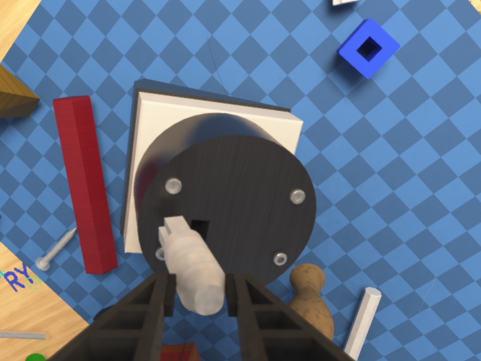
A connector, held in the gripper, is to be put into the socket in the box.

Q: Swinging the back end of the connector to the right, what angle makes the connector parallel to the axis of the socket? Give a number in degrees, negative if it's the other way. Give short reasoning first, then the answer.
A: Tip at [173, 231]
30 mm back along its center line: [194, 271]
If it were straight, that would be at [186, 279]
The difference has a component of 10.0 px to the right
At about 3.35 px/mm, that's 10.0 / 3.35 = 3.0 mm
Its back end leans asin(3.0 / 30) = 6° that way, so its tip points to the left
Answer: -6
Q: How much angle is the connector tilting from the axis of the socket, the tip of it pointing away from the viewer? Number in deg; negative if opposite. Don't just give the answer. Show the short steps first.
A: If it were straight, the connector would be seen about 30° from end-on
It's seen about 27° from end-on
Its back end leans 30 - 27 = 3° toward the viewer, so its tip points away from the viewer
Answer: +3
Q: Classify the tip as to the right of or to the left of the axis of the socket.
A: Left
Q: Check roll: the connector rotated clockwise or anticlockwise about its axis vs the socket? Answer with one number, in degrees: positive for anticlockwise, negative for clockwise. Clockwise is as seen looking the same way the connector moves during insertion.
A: +9
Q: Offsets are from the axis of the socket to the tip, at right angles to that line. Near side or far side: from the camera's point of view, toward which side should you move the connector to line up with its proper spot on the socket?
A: Far side
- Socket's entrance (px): [198, 233]
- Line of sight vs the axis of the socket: 31 degrees
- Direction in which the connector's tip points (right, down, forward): [-0.27, -0.35, 0.90]
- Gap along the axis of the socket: 9.4 mm
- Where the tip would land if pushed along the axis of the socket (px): [170, 219]
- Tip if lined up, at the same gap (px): [202, 246]
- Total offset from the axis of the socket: 13.0 mm
